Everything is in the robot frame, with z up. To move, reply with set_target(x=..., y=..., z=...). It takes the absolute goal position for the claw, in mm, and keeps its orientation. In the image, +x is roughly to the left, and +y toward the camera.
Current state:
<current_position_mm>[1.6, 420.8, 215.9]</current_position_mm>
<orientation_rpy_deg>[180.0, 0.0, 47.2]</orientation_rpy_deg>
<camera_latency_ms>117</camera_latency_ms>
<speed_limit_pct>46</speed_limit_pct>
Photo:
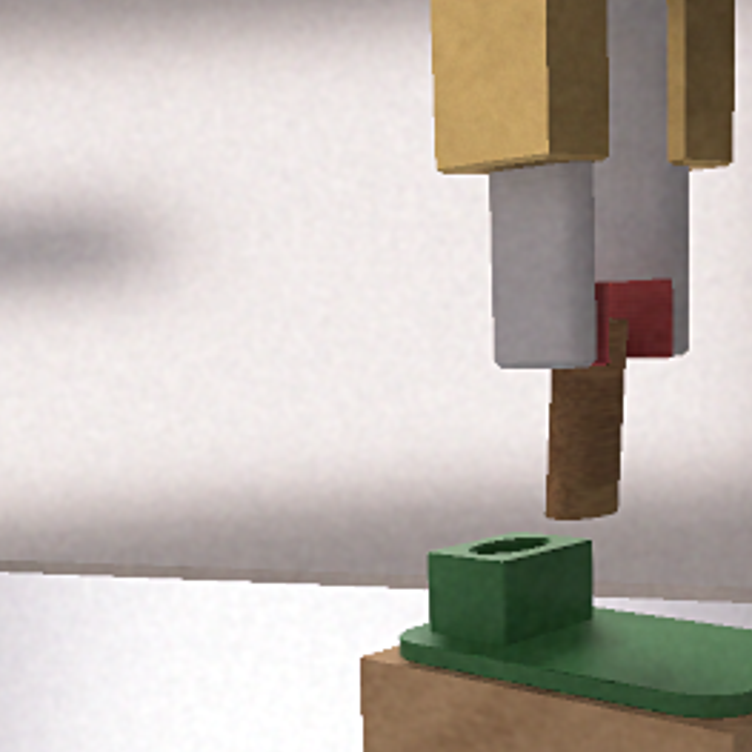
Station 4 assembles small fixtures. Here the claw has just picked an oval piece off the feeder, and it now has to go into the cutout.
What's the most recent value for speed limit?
46%
